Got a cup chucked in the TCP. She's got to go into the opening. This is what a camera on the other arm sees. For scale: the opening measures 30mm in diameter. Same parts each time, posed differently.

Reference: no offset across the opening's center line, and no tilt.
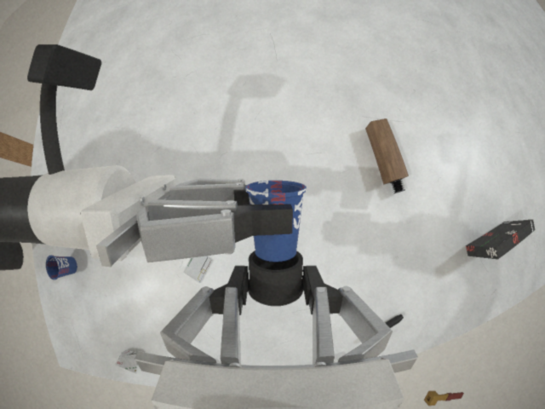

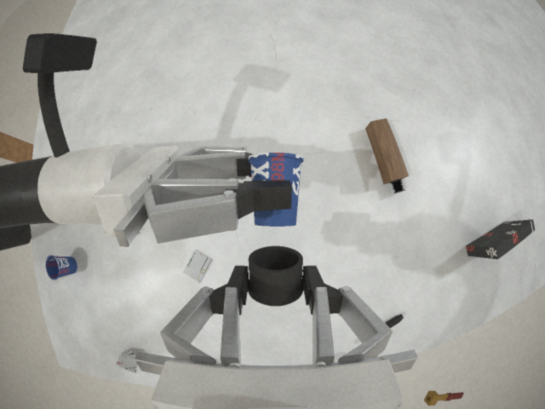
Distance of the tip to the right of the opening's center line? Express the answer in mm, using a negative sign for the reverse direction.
-0.3

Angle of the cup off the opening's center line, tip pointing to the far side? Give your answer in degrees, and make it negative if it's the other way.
-17

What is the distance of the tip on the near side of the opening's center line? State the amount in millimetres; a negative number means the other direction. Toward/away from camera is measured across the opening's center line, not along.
-4.6

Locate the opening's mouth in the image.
(275, 257)

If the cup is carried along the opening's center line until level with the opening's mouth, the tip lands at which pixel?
(275, 254)

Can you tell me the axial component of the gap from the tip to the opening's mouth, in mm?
21.2 mm

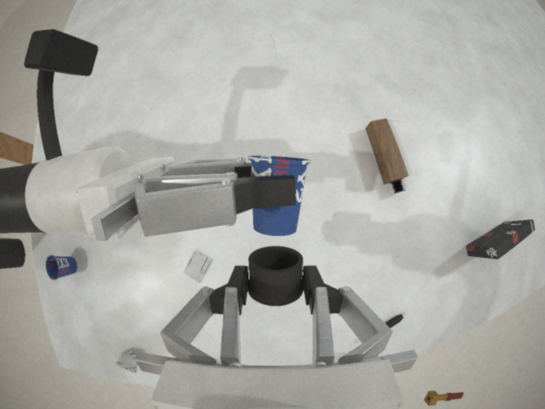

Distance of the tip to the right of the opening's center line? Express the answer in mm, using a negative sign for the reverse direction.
-0.6

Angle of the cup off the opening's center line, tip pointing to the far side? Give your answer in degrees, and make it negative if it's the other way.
-3

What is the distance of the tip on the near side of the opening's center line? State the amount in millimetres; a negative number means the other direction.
2.0

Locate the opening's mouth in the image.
(275, 257)

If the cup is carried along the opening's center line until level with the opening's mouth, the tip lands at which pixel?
(274, 259)

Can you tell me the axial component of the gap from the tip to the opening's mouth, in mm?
21.6 mm

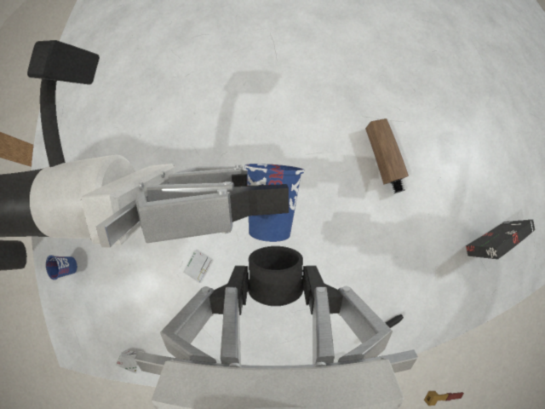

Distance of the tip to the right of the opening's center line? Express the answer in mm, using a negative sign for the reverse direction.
-4.0

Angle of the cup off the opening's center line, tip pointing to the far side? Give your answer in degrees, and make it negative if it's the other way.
-3

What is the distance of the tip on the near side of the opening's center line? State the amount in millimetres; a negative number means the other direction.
-3.0

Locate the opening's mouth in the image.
(275, 257)

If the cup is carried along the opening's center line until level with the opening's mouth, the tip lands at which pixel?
(269, 255)

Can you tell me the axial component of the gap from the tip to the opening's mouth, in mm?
15.7 mm

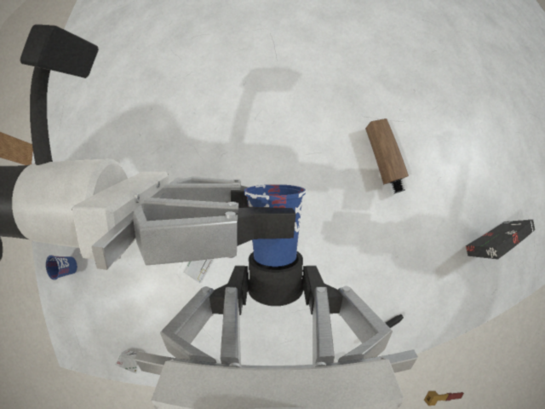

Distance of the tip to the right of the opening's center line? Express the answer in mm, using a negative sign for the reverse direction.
-0.4

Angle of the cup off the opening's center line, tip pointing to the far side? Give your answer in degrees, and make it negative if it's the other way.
-3

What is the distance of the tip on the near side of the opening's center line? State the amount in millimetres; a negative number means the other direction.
4.2

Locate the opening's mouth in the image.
(275, 257)

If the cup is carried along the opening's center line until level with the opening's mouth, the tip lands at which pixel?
(275, 261)

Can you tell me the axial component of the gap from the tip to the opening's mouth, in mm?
3.6 mm

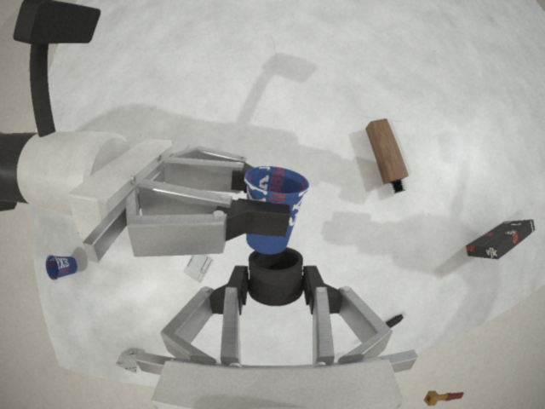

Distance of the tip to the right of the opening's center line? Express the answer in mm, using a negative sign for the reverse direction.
-5.5

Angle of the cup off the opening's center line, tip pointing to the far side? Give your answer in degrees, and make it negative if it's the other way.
13

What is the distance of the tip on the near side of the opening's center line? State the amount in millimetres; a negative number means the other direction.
0.0

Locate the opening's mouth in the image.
(275, 257)

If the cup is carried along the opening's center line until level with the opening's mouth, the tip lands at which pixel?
(267, 257)

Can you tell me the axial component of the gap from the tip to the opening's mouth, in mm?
12.7 mm

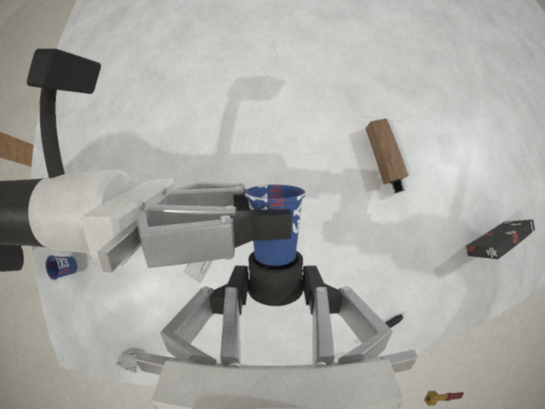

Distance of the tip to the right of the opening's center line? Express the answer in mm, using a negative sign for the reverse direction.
-0.4

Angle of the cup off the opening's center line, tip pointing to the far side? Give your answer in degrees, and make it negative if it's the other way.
0

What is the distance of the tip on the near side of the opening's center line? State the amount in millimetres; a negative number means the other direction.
-0.1

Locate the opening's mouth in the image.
(275, 257)

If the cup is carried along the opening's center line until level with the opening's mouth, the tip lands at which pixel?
(275, 257)

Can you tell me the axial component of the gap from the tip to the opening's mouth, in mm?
2.1 mm

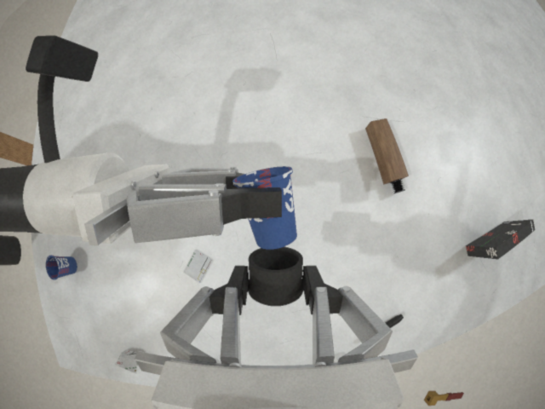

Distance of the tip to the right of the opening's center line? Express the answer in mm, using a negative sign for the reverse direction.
0.6

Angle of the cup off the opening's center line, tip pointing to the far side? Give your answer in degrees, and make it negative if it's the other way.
1

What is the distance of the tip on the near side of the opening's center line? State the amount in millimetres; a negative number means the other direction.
-2.2

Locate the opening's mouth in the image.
(275, 257)

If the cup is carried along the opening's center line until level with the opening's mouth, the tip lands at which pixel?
(276, 256)

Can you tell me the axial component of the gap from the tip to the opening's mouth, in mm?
12.7 mm
